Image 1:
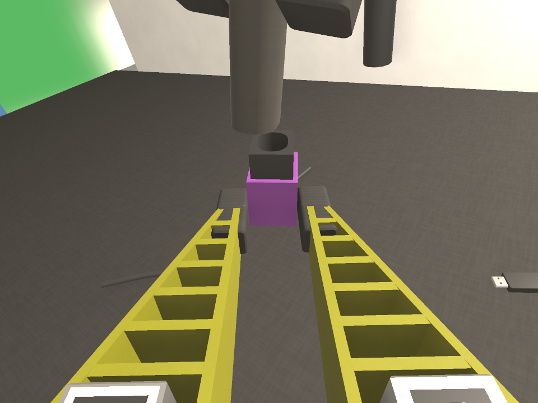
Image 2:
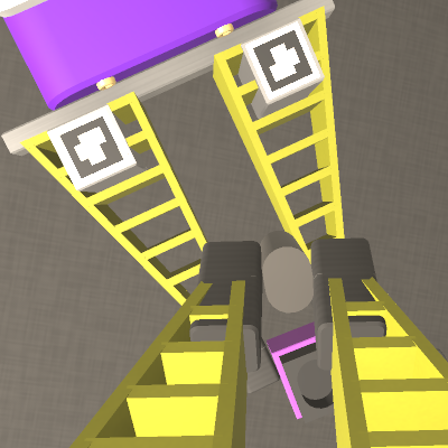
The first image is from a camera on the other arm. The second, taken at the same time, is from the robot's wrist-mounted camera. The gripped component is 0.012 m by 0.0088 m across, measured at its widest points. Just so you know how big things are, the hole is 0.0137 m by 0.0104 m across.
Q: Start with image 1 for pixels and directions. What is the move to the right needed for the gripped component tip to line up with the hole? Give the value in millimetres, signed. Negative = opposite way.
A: 3.9

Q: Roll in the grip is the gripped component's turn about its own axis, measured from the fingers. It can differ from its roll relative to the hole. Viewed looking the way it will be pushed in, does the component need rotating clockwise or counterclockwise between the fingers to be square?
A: clockwise

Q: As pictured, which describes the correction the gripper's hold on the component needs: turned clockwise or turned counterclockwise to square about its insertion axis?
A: It needs to be turned clockwise.

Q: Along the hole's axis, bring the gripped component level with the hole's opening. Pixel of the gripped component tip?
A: (261, 214)

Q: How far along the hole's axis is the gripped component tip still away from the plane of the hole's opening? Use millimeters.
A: 23.9 mm

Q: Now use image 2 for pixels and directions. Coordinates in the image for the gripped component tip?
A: (280, 257)

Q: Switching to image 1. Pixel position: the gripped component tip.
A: (256, 122)

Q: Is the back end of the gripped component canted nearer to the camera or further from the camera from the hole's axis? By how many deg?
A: 3° further

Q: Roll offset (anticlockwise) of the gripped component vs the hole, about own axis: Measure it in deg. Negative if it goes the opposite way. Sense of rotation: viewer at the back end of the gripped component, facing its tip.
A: -11

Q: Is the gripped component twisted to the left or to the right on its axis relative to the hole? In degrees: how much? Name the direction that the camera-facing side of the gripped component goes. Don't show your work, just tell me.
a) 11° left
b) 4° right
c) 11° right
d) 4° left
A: a

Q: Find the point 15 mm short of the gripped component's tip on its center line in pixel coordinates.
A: (258, 37)

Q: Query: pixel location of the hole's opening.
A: (272, 141)

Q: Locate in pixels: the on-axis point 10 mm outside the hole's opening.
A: (271, 113)

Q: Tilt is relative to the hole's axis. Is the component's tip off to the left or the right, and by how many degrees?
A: The left, 5°

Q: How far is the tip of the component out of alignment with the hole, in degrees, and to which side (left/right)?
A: 5 degrees, left

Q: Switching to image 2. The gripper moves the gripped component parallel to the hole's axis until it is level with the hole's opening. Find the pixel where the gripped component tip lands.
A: (270, 252)

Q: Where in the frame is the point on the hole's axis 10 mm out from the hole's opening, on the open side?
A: (325, 394)

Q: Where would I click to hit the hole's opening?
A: (318, 384)

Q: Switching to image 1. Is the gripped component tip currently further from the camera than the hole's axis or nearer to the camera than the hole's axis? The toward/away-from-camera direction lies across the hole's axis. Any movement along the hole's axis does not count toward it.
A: nearer

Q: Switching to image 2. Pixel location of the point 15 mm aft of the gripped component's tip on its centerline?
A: (284, 268)

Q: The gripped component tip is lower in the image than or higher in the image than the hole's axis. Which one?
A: higher

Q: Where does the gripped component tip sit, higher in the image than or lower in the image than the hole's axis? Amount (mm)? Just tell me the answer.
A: 35.3 mm higher
